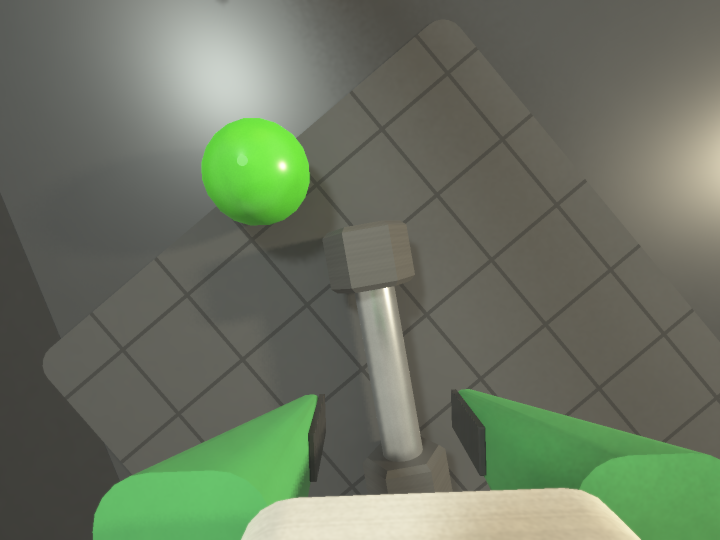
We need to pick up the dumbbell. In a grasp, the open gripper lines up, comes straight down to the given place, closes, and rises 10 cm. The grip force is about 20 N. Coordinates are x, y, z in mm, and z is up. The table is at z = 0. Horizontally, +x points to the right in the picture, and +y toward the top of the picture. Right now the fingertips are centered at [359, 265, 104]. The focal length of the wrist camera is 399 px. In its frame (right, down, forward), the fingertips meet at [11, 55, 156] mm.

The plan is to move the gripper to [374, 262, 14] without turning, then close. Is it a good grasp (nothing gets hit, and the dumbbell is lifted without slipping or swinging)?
Yes.
